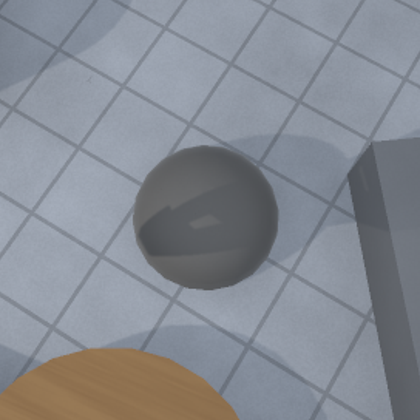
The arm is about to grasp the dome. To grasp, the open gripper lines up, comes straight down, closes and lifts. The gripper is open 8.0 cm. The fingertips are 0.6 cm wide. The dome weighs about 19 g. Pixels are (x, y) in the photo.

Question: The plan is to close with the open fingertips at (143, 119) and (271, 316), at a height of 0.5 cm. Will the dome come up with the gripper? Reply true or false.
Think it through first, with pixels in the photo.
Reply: Way in: clear.
The fingers overlap it by 1.9 cm from their tips.
Width at the pads: 4.6 cm
Once gripped, the pads press on it about 15° from head-on.
Weight: about 19 g
Center of mass: (206, 210), 0.1 cm horizontally from the middle of where it's gripped
The pads can hold that.
Answer: true
